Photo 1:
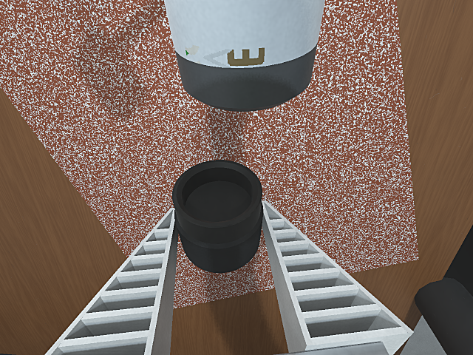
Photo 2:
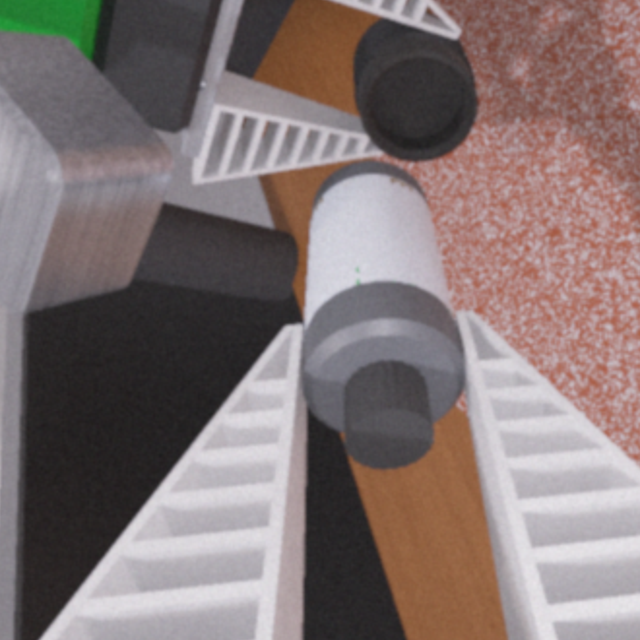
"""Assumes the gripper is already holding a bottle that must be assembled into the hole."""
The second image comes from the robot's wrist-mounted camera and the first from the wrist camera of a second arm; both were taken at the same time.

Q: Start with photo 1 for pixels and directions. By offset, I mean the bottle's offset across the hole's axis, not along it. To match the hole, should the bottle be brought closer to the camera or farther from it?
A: Farther

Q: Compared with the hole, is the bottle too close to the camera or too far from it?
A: Too close

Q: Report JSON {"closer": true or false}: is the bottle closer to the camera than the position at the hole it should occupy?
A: {"closer": true}

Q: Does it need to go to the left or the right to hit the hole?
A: left

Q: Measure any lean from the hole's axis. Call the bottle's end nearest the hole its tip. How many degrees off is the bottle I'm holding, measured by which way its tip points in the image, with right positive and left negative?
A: 3°
